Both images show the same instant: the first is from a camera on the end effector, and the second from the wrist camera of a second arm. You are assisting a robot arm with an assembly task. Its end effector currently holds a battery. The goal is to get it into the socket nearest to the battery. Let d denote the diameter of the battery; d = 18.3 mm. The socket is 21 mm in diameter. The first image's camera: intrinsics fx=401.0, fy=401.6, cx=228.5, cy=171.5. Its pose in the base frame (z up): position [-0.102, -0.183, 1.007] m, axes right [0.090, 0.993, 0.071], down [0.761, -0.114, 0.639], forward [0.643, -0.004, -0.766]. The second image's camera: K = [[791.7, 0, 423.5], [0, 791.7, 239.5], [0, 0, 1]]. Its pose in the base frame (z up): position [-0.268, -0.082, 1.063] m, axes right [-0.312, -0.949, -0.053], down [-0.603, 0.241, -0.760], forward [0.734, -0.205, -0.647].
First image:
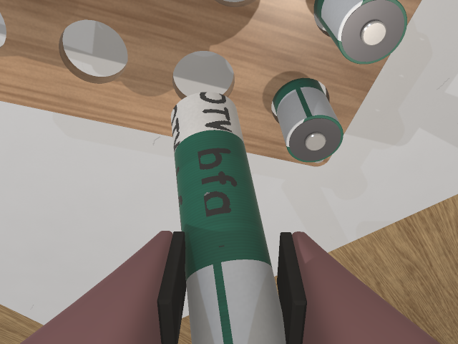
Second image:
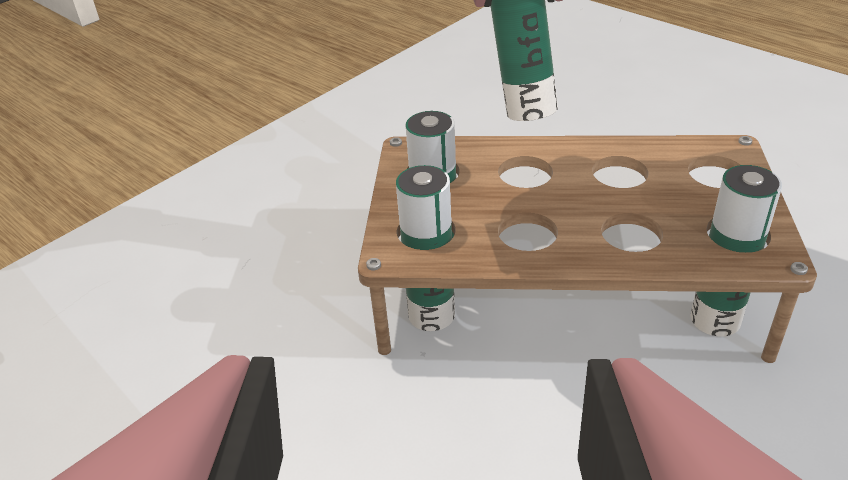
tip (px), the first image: [204, 115]
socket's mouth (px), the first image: [203, 80]
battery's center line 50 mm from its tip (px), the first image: [232, 293]
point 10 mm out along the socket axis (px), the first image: [204, 95]
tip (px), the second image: [532, 112]
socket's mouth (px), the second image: [525, 171]
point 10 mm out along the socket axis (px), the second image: [526, 149]
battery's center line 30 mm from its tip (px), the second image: [521, 29]
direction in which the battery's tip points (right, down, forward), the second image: [0.19, 0.88, 0.44]
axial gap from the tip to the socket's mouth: 29 mm
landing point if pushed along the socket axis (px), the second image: [529, 177]
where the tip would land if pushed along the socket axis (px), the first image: [202, 69]
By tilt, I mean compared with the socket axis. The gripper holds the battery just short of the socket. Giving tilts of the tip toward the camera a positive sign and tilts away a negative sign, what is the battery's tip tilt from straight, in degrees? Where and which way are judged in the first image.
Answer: +15°
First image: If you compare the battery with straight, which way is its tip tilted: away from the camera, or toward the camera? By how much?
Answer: Toward the camera, 15 degrees
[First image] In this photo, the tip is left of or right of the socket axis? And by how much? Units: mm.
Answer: 0 mm
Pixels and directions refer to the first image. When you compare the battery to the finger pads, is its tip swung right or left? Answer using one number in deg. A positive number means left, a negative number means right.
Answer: 9
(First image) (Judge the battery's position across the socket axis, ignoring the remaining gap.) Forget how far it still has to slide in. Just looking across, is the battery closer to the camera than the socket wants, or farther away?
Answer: closer
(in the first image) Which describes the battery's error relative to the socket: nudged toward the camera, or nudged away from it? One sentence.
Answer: It's nudged toward the camera.
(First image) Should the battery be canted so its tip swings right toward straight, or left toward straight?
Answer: Right
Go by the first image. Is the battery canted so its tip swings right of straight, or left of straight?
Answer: Left
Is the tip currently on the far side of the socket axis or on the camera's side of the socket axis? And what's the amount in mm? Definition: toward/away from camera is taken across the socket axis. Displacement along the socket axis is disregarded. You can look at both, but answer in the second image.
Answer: camera's side, 4 mm
